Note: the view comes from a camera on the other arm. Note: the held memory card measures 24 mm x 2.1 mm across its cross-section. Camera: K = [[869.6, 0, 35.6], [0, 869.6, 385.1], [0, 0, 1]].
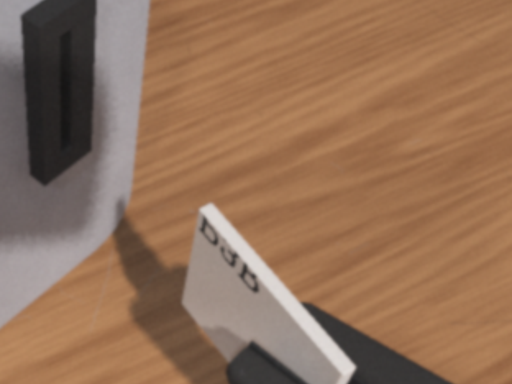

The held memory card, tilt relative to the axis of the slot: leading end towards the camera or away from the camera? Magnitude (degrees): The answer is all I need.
away, 9°
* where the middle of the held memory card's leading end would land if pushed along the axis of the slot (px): [53, 148]
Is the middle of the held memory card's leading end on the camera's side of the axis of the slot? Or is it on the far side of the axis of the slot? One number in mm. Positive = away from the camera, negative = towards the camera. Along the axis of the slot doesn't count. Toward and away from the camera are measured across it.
6
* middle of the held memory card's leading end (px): [194, 256]
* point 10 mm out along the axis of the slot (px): [113, 129]
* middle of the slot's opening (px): [68, 96]
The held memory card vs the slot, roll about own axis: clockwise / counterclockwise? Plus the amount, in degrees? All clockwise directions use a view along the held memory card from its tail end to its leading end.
0°
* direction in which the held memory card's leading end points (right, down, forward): [-0.49, -0.75, 0.43]
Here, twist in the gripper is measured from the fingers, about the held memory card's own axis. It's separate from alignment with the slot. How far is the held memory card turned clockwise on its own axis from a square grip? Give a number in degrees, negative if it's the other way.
0
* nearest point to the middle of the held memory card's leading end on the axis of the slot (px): [218, 205]
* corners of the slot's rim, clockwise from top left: [62, 38], [74, 30], [73, 146], [63, 154]
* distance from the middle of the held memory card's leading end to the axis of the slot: 10 mm
